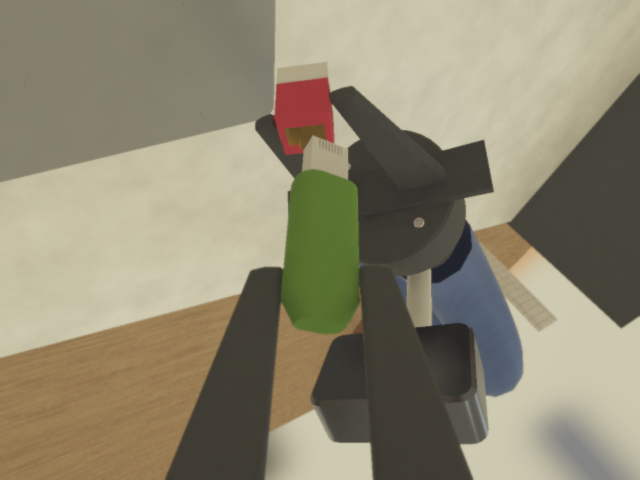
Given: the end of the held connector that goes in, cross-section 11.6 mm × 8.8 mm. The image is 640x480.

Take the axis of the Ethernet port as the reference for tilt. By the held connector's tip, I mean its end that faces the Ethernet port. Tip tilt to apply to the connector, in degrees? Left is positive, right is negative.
+3°
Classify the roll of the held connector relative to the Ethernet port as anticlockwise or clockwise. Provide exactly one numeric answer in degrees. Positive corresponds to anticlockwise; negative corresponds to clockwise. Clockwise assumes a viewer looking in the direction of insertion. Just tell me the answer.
-33
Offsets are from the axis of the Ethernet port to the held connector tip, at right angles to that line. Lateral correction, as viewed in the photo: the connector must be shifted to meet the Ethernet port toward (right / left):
Left
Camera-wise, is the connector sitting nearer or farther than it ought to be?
nearer
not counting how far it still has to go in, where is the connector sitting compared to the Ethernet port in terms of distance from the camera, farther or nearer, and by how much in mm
nearer, 3 mm
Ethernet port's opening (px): (305, 135)
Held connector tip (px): (325, 149)
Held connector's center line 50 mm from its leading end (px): (320, 303)
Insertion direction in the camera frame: [-0.02, -0.86, 0.51]
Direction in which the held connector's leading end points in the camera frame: [0.03, -0.85, 0.53]
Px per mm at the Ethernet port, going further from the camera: 2.4
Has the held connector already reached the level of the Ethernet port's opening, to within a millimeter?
No
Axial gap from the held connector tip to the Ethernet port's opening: 9 mm
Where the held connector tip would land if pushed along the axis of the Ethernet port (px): (325, 128)
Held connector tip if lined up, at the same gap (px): (305, 155)
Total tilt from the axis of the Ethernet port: 3°
